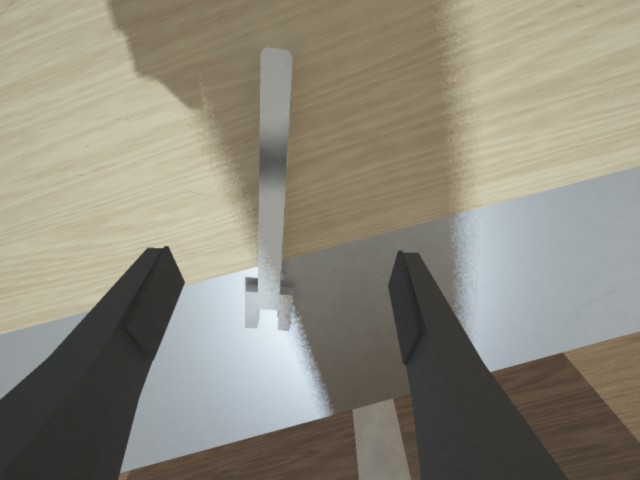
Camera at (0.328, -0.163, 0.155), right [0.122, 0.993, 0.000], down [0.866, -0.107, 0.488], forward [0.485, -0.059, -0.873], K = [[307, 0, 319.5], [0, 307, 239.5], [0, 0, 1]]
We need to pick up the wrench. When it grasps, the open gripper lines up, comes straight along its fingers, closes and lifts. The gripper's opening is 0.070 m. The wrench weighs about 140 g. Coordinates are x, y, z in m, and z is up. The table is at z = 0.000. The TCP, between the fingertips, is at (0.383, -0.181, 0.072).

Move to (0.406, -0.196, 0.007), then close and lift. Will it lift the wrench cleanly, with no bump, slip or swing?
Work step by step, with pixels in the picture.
Open fingertips: (215, 235) and (342, 237)
Their height above the table: 0.007 m
Way in: clear.
The fingers overlap it by 0.003 m from their tips.
Width at the pads: 0.013 m
Once gripped, the pads press on it about 5° from head-on.
Weight: about 140 g
Center of mass: (271, 230)
The pads can hold that.
Answer: Yes.
